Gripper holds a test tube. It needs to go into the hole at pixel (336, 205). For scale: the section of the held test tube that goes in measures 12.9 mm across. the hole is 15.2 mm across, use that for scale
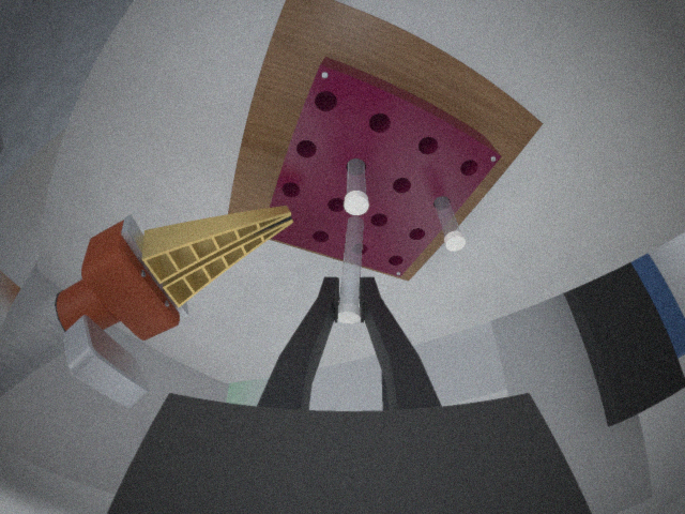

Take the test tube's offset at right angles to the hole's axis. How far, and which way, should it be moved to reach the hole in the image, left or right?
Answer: 16 mm left
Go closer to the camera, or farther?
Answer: Closer.
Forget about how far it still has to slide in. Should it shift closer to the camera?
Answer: Yes
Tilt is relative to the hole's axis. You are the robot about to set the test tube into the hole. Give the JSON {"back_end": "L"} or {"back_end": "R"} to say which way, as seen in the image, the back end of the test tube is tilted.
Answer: {"back_end": "L"}
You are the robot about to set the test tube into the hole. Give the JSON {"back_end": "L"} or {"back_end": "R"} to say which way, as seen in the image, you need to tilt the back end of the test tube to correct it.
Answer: {"back_end": "R"}
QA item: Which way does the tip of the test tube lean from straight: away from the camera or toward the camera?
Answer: The tip leans 2° toward the camera.
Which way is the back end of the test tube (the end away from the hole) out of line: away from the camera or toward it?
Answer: Away from the camera
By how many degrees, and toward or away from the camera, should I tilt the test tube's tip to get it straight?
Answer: 2 degrees, away from the camera.
